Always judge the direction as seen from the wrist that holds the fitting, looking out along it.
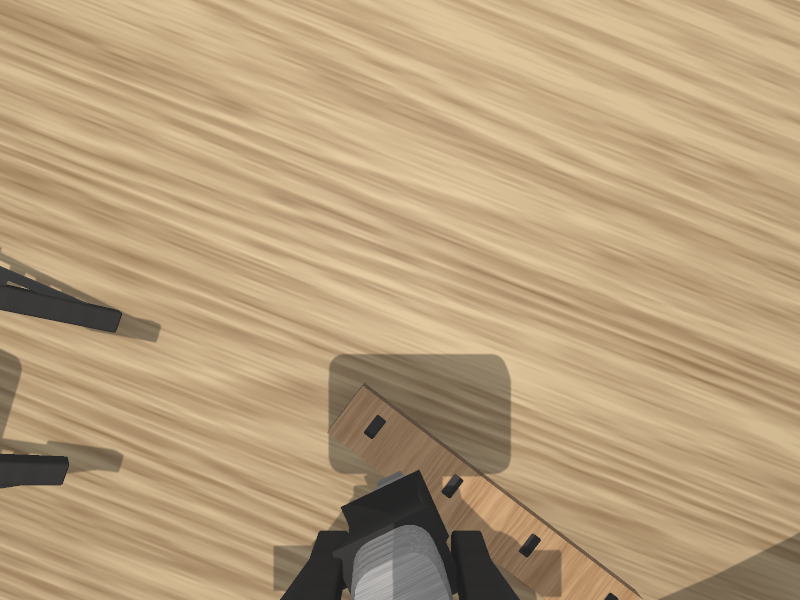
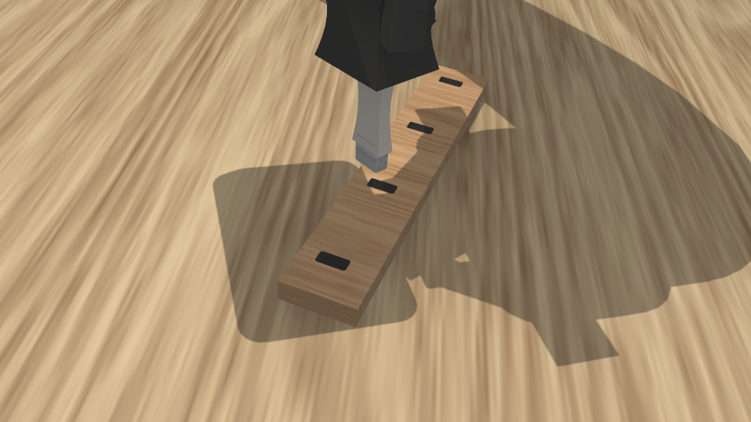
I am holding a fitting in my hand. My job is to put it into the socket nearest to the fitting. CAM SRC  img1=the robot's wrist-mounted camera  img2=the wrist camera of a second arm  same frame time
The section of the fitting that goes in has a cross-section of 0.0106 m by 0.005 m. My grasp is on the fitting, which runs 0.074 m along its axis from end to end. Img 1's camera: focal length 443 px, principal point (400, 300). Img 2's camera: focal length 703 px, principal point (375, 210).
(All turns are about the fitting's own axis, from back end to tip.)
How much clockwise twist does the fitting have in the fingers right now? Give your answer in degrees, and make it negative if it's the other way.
-24
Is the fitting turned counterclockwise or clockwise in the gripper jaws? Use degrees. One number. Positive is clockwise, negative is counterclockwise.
-24
